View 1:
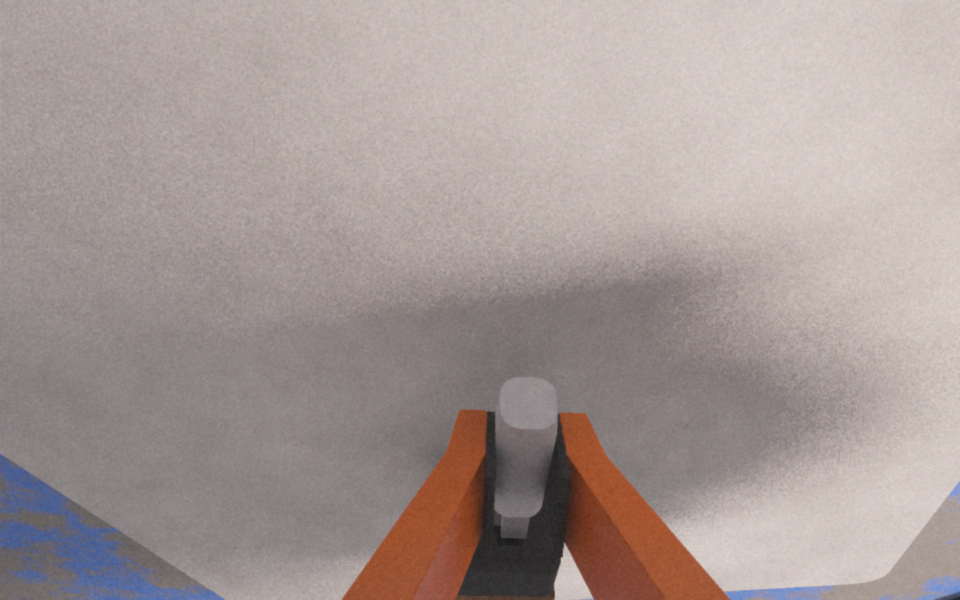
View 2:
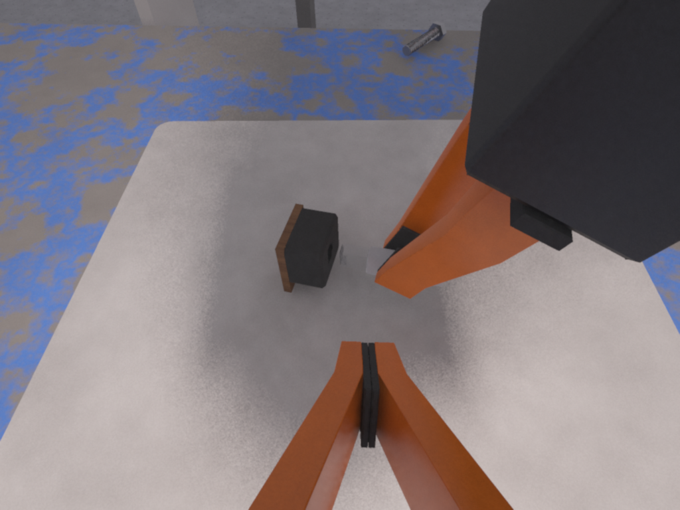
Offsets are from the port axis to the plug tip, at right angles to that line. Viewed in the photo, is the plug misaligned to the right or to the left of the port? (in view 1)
Right

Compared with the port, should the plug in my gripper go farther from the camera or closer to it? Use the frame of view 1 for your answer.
It should go farther from the camera.

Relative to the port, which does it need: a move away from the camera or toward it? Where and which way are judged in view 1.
away

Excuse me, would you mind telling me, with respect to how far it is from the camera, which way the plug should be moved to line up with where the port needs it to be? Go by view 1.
Farther from the camera
